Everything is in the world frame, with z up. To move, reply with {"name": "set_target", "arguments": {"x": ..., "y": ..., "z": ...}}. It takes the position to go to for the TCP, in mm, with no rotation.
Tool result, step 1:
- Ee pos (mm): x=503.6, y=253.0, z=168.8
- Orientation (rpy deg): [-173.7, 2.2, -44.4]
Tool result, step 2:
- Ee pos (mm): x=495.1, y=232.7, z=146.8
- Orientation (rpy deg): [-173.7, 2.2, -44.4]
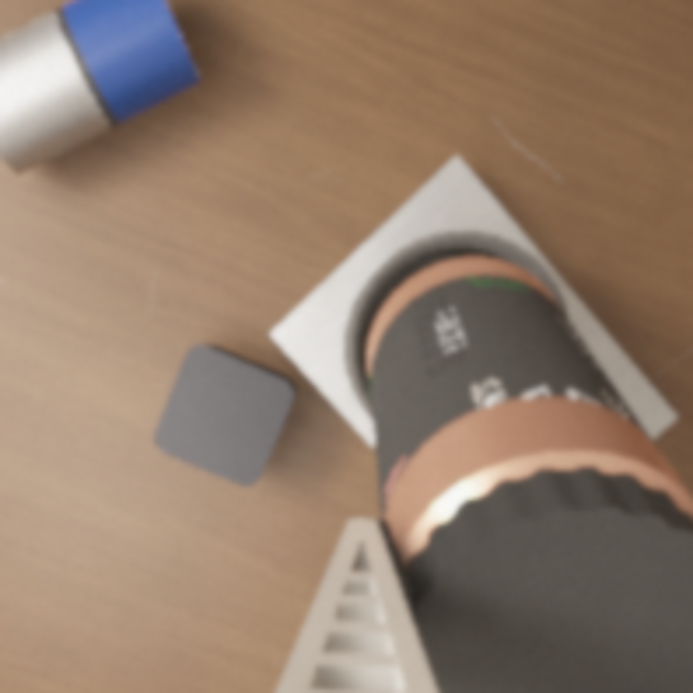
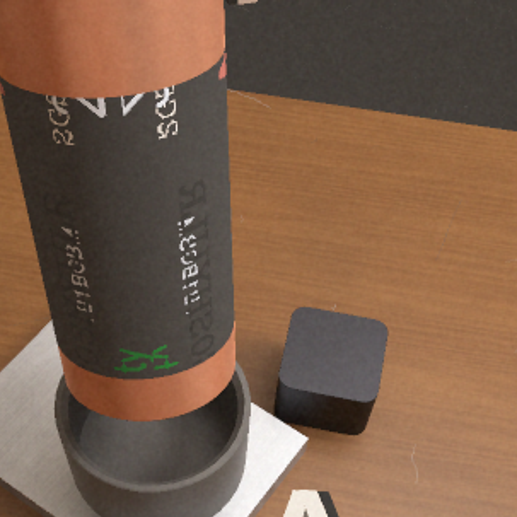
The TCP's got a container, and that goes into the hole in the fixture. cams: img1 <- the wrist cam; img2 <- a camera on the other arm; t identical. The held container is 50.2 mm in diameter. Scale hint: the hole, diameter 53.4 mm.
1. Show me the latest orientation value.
[-173.7, 2.2, -44.4]
